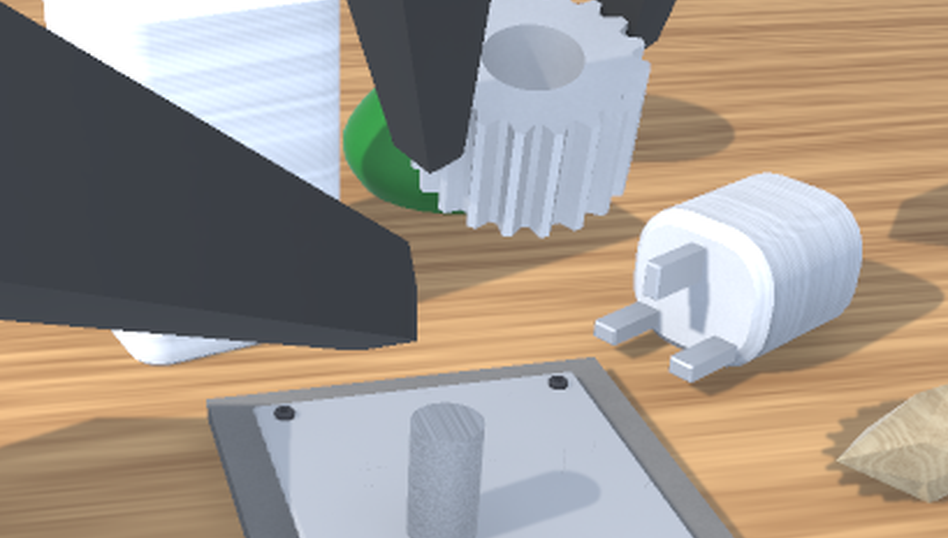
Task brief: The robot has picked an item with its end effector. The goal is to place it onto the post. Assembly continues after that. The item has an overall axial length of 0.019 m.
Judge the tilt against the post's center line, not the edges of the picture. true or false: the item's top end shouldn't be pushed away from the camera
false
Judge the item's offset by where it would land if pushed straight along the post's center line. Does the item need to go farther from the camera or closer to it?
Farther from the camera, by 8.4 mm.
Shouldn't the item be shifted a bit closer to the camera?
No
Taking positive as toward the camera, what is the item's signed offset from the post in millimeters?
+8.4 mm
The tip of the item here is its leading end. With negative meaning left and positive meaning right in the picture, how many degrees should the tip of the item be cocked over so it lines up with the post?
2°
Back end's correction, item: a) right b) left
b
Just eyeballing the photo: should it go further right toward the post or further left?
It should go further left.
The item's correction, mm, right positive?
-8.8 mm
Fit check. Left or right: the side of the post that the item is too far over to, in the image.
Right
